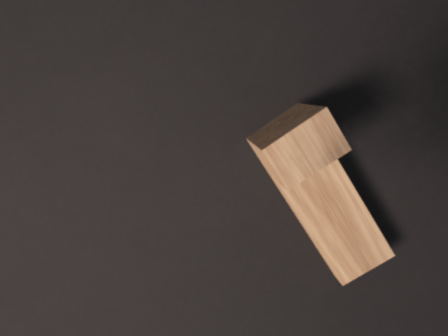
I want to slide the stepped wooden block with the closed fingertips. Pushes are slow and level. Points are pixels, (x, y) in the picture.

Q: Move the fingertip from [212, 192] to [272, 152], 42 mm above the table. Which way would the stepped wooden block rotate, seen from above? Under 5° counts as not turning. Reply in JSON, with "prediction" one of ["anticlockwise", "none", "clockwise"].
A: {"prediction": "clockwise"}
